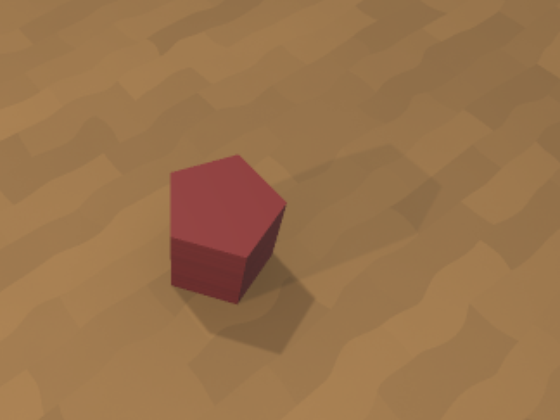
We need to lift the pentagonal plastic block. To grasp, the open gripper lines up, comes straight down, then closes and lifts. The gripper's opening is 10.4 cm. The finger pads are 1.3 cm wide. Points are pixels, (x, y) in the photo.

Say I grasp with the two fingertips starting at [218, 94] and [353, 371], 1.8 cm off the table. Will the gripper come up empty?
Yes.
